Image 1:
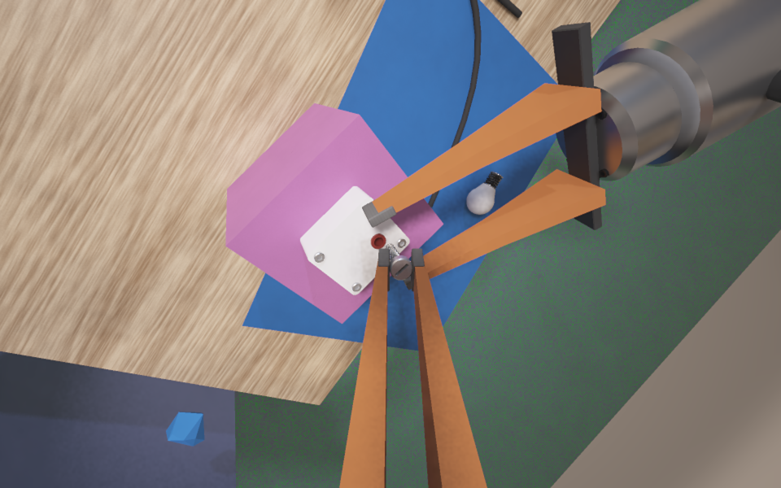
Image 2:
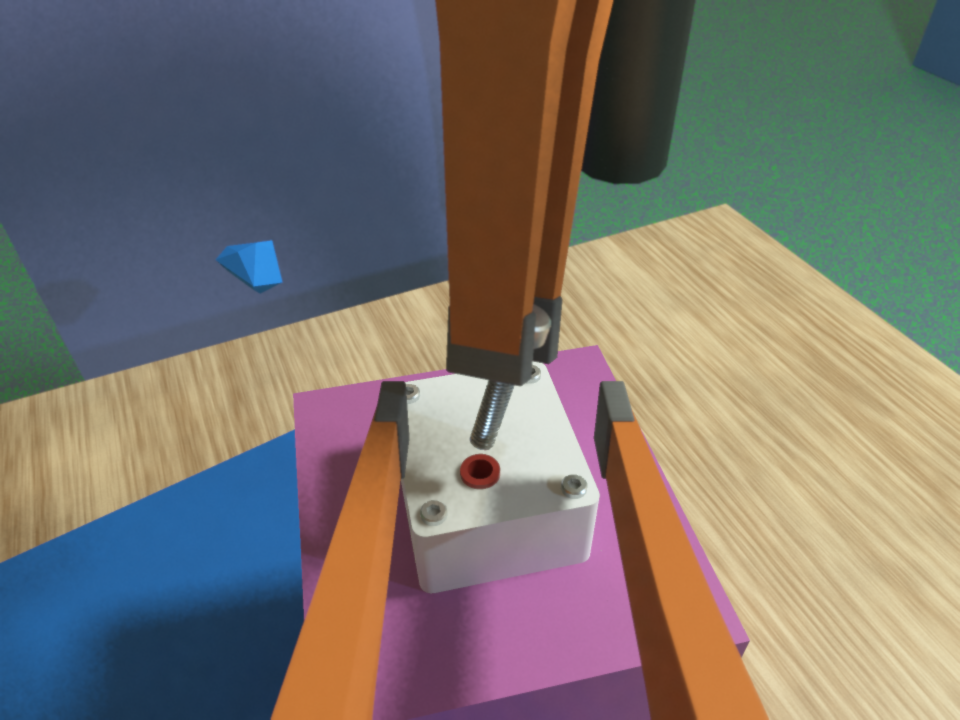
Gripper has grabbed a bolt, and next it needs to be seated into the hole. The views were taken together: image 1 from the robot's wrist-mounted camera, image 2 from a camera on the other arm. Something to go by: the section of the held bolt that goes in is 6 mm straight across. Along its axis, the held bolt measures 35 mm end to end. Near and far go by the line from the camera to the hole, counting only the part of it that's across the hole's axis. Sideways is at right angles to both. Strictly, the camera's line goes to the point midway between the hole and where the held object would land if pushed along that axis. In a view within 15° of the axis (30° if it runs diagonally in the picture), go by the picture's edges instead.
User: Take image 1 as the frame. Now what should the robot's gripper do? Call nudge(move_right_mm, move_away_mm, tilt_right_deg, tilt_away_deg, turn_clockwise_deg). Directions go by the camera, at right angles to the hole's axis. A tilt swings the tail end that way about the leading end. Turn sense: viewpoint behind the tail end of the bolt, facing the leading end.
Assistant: nudge(-2.3, 0.0, 5, 17, 0)
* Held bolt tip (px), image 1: (389, 248)
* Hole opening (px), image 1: (378, 241)
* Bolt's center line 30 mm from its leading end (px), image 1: (399, 265)
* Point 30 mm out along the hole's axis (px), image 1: (399, 264)
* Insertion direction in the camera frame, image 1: [-0.41, -0.41, 0.82]
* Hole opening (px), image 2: (480, 469)
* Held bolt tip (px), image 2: (481, 442)
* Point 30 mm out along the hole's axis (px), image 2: (478, 380)
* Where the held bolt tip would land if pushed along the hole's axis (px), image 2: (481, 476)
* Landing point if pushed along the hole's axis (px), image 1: (381, 239)
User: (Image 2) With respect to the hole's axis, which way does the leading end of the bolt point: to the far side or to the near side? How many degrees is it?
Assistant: Near side, 8°
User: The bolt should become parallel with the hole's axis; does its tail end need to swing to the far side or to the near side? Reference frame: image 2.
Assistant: Near side
